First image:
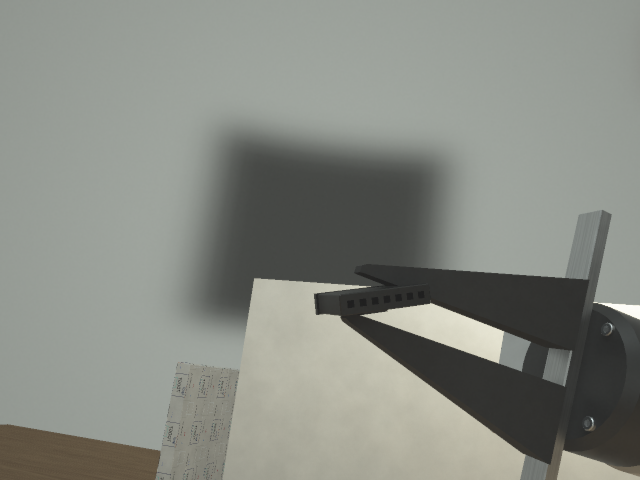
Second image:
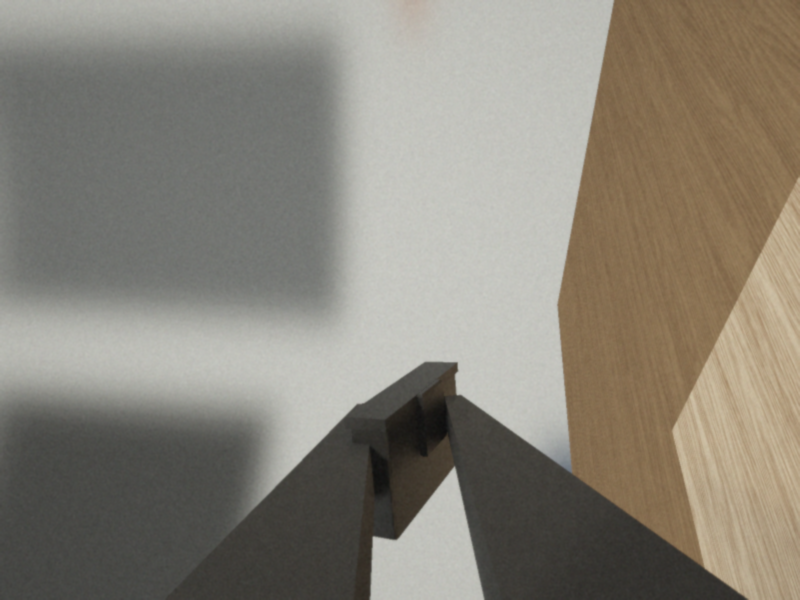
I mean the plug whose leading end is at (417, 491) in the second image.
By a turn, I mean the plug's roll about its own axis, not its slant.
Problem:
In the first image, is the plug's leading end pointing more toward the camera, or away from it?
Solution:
Toward
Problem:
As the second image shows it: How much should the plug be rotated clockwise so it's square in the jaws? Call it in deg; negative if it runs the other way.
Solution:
-25
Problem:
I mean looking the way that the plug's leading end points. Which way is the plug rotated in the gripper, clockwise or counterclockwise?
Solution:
Clockwise
